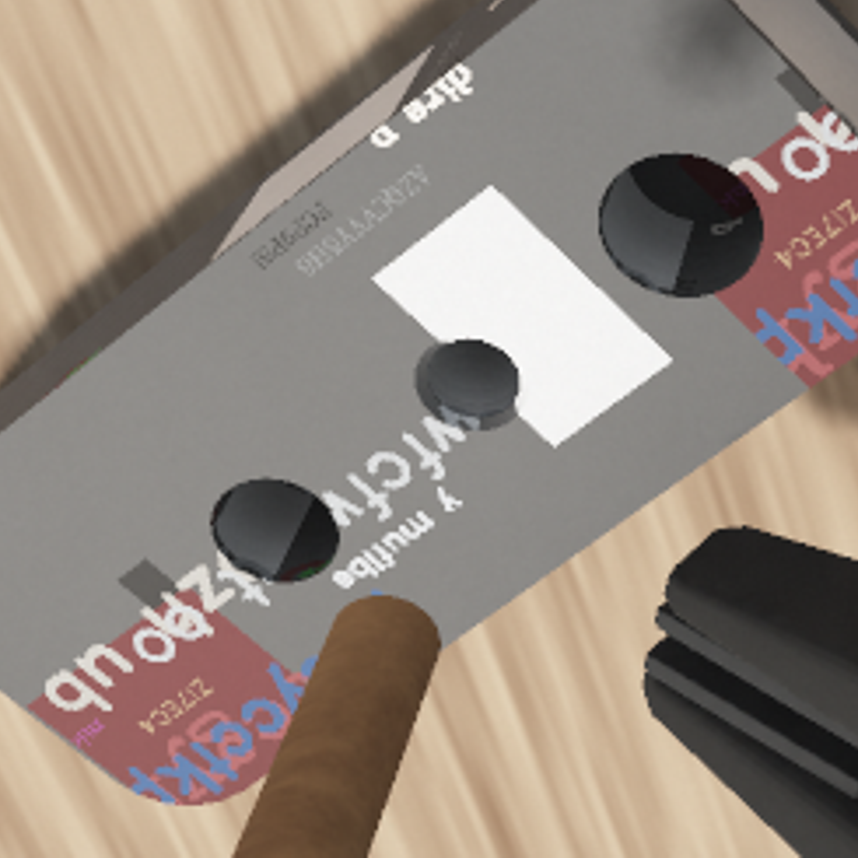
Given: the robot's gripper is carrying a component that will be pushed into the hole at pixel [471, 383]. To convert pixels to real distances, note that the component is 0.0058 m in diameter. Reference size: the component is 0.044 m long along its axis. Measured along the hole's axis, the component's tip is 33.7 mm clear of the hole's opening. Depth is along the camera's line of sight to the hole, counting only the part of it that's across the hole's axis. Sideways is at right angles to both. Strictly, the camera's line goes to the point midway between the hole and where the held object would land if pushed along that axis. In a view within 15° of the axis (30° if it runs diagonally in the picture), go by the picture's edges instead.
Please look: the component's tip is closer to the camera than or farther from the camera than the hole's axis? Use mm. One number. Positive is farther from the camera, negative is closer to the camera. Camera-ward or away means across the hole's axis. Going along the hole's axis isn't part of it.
-7.7
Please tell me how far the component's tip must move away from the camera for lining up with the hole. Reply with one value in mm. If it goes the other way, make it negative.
7.7
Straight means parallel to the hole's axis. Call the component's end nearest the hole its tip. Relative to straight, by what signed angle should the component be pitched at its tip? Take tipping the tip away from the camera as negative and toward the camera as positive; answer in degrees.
+2°
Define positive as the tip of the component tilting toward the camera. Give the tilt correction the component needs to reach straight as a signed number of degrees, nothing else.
2
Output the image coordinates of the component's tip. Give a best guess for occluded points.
(388, 632)
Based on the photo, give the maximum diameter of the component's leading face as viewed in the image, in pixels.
86 px
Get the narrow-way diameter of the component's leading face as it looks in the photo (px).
68 px
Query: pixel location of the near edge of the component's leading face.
(402, 600)
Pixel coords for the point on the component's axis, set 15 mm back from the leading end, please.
(309, 833)
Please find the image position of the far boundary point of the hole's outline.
(456, 419)
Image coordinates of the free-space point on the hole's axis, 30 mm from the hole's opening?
(344, 681)
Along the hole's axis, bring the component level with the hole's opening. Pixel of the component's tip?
(524, 302)
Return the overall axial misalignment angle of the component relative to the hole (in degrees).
2°
